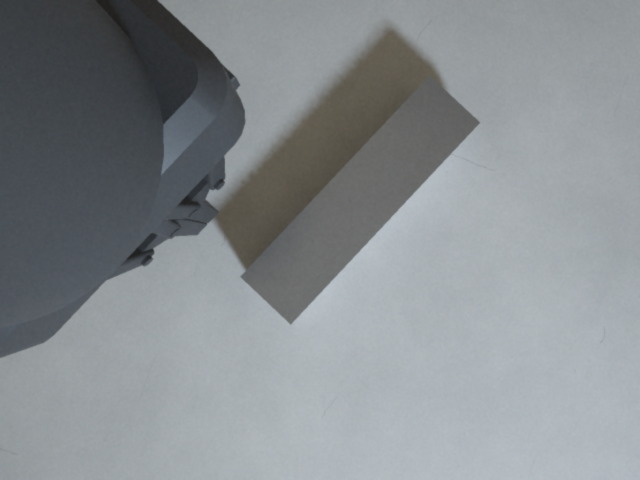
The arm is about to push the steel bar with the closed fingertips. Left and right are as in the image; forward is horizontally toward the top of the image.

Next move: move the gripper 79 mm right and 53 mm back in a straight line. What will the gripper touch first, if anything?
The steel bar
